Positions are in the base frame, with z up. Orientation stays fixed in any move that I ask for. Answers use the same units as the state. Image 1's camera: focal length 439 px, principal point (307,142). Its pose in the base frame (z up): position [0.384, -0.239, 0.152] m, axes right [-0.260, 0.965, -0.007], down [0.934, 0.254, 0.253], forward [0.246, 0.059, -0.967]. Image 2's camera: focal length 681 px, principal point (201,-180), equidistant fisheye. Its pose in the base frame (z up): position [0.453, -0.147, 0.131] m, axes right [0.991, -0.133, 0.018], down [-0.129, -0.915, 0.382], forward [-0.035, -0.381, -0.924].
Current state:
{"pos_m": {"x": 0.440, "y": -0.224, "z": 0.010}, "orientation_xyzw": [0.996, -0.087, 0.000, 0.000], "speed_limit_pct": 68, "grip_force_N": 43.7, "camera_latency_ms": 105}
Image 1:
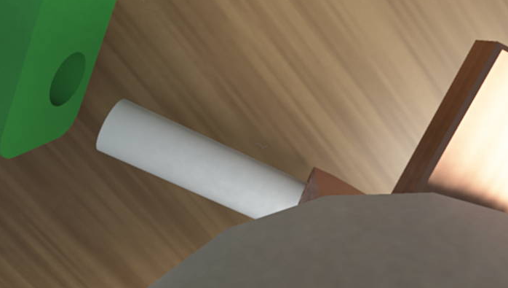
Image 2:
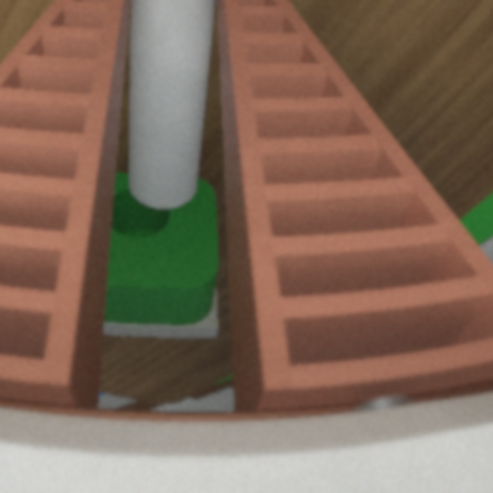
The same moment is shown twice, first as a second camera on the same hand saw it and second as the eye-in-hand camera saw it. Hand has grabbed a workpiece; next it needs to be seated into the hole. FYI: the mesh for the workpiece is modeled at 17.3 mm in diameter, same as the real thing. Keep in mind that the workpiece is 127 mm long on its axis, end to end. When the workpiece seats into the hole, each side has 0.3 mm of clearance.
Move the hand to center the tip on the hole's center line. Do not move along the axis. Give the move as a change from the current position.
{"x": -0.007, "y": 0.001, "z": -0.002}
